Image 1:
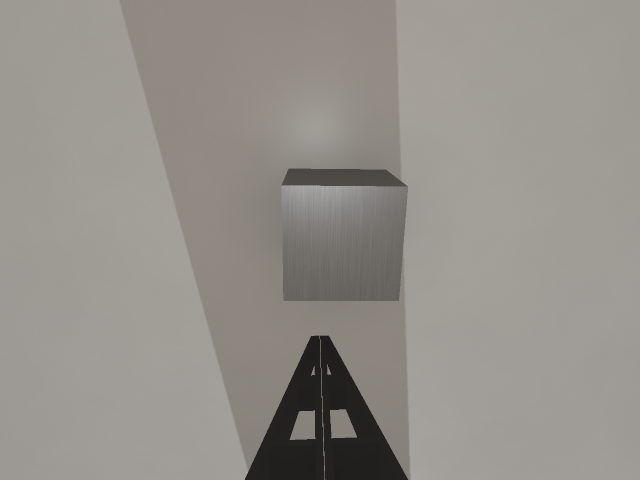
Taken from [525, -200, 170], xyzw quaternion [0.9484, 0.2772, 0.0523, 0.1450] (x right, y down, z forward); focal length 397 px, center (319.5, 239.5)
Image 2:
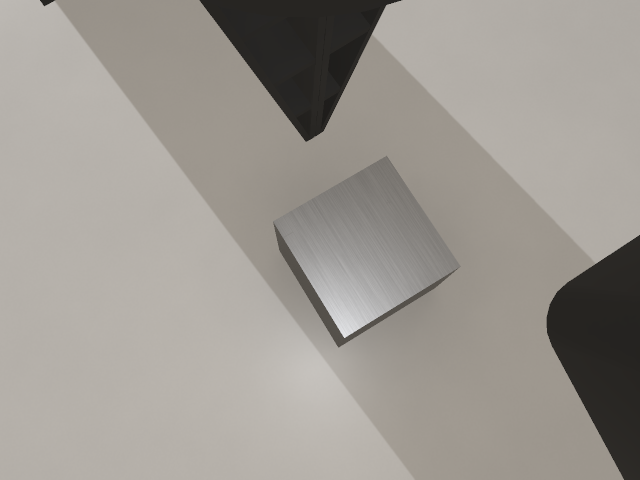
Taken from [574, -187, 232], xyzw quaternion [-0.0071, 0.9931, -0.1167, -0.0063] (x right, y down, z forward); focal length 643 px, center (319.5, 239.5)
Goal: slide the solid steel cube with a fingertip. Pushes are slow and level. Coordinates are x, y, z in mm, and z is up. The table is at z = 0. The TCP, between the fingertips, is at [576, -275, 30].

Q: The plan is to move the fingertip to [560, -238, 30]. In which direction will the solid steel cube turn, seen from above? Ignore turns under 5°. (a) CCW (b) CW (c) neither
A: c
